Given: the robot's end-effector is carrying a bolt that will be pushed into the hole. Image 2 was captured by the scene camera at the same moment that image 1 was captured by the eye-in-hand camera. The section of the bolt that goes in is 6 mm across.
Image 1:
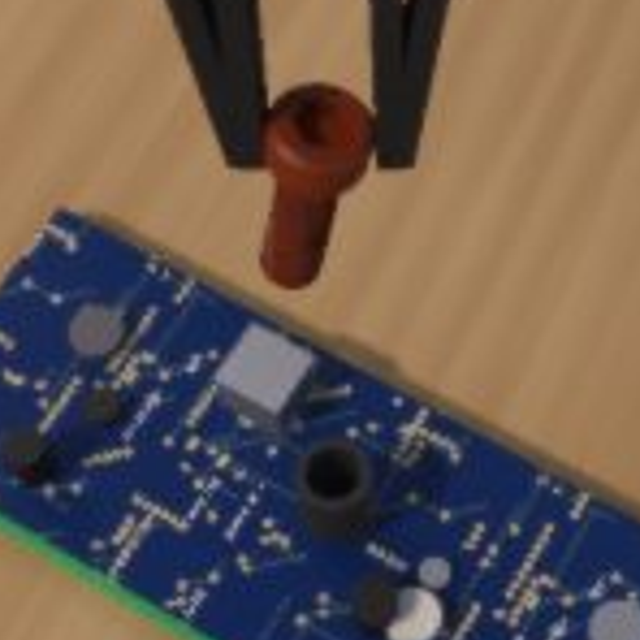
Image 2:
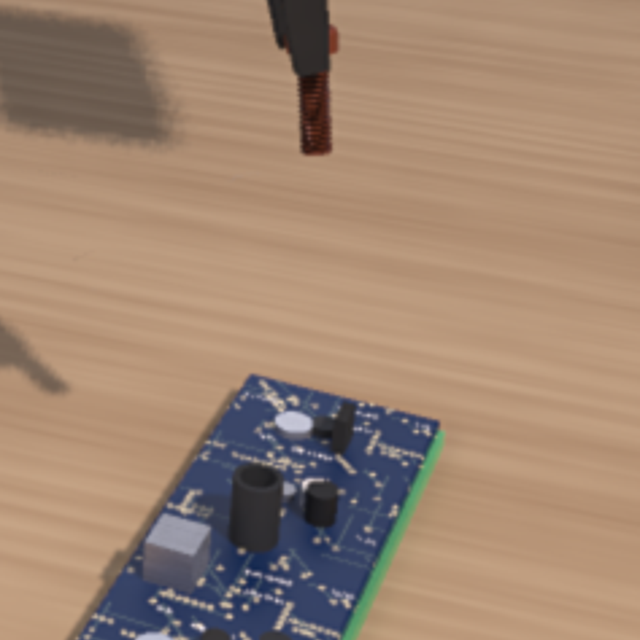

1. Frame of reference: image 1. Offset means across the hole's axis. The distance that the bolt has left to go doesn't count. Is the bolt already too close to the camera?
Yes
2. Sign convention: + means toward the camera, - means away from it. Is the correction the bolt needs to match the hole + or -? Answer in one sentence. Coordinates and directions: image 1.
The correction is -.
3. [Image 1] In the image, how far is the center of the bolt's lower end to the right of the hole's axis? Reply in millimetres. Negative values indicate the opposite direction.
-1
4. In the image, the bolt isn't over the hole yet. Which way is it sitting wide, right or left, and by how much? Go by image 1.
Left, 1 mm
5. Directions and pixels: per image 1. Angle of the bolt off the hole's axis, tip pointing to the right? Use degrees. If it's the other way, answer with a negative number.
-11
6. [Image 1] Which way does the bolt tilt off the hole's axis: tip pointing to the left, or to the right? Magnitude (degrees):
left, 11°
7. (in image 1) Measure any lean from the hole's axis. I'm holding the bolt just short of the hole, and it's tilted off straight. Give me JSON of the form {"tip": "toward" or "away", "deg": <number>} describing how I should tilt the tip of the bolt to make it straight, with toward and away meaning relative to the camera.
{"tip": "away", "deg": 3}
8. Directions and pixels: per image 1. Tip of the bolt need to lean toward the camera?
No
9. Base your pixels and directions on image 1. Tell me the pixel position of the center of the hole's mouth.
[333, 473]
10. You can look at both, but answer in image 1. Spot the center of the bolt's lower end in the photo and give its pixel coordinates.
[290, 264]
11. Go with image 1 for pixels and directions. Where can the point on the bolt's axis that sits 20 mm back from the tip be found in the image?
[318, 143]
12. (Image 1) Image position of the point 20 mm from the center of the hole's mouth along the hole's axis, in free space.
[325, 413]
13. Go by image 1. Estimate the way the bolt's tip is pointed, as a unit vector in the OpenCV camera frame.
[-0.18, 0.50, 0.85]
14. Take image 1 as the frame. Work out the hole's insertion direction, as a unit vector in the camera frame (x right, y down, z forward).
[0.00, 0.44, 0.90]
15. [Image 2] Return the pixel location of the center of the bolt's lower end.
[316, 152]
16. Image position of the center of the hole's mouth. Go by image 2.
[258, 477]
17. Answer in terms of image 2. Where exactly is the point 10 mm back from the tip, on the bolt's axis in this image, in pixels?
[314, 98]
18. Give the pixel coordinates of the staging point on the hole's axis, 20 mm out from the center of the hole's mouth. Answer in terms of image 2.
[266, 388]
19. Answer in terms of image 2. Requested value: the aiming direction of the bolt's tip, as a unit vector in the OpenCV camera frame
[0.08, 0.97, 0.21]
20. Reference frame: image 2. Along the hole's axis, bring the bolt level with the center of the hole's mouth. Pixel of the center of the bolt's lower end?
[286, 477]
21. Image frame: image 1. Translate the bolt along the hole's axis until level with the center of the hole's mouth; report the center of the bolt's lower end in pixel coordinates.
[328, 512]
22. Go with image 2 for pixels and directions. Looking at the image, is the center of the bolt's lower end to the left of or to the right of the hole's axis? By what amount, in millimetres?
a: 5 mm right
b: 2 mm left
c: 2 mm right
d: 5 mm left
a
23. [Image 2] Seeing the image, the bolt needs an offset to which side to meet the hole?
The left
